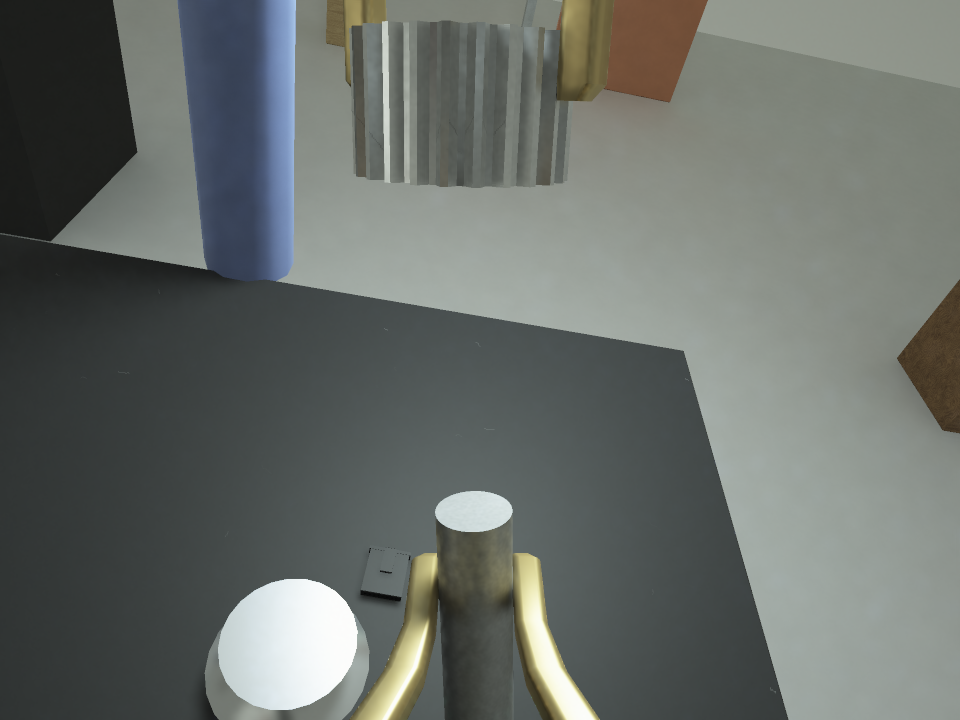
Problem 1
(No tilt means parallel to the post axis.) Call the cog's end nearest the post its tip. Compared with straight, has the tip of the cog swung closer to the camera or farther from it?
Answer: farther

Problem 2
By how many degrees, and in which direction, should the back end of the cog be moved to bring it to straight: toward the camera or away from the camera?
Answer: 2°, away from the camera

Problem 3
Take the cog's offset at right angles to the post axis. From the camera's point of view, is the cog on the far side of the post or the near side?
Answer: The near side

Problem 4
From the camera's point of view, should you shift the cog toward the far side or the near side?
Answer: The far side

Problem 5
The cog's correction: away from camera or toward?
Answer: Away from the camera.

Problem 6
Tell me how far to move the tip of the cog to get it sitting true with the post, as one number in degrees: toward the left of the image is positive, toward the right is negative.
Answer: -3°

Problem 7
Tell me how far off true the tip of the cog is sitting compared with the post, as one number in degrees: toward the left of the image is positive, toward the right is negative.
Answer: 3°

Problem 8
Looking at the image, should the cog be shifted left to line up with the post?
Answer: No

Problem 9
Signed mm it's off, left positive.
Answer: 0.6 mm

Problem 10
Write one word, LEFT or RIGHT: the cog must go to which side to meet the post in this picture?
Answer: RIGHT
